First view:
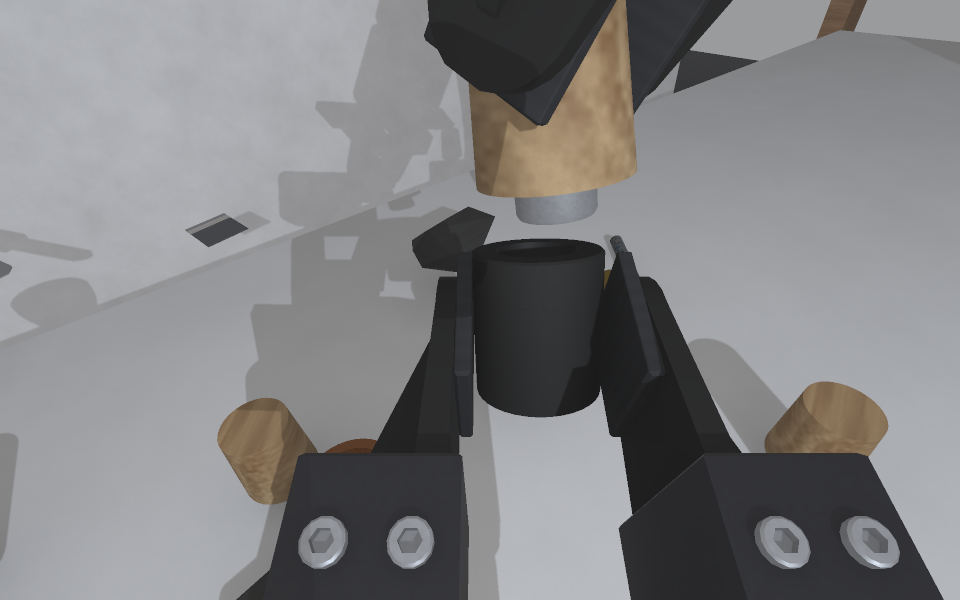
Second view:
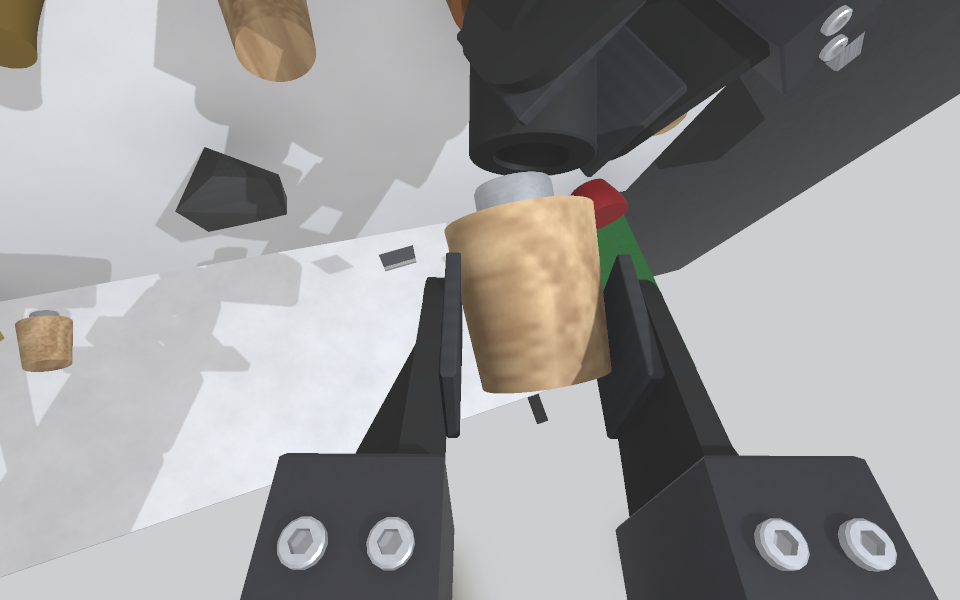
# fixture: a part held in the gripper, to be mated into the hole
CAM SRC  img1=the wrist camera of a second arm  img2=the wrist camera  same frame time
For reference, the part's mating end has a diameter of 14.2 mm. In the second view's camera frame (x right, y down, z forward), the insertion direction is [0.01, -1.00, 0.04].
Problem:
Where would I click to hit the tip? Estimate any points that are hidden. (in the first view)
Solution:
(556, 213)

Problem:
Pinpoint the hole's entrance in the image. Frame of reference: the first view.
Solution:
(536, 248)

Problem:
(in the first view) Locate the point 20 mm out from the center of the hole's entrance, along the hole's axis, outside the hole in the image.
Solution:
(535, 128)

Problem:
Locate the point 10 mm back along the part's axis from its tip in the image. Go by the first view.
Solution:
(552, 155)

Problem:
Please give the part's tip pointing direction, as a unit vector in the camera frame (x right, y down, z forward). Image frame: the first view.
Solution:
[0.14, 0.89, 0.43]

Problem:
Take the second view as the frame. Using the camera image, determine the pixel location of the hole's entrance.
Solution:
(532, 157)

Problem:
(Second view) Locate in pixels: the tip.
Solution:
(511, 185)

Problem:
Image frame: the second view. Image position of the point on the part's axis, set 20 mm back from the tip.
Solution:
(531, 293)

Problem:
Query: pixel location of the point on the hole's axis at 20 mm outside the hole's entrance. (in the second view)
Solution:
(531, 264)

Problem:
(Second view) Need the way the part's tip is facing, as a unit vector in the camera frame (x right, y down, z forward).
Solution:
[-0.17, -0.98, 0.05]

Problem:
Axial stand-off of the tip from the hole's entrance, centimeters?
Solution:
0.6 cm

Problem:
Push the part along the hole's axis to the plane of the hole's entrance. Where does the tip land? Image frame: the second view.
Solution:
(512, 153)

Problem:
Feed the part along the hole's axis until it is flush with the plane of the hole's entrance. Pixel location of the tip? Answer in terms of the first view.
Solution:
(556, 246)

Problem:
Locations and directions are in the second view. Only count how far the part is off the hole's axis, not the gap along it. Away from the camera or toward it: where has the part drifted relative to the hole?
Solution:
Toward it

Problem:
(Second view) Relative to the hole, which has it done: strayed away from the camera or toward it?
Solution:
toward

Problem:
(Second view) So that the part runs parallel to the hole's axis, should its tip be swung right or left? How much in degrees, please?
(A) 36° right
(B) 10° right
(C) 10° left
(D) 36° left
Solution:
B

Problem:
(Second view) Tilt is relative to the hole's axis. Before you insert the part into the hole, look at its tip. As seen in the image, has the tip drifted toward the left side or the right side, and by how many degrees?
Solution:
The left side, 10 degrees

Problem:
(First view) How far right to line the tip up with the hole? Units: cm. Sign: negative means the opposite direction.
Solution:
-0.4

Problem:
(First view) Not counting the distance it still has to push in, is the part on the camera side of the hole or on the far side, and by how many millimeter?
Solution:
On the far side, 3 mm.

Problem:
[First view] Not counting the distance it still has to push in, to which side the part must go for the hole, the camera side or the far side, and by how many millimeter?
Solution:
To the camera side, 3 mm.

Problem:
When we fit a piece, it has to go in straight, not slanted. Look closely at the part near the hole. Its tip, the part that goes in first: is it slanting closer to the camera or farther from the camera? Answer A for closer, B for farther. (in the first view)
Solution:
B

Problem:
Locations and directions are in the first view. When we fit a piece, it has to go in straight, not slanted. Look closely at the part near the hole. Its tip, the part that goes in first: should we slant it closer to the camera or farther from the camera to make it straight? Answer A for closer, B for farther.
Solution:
A
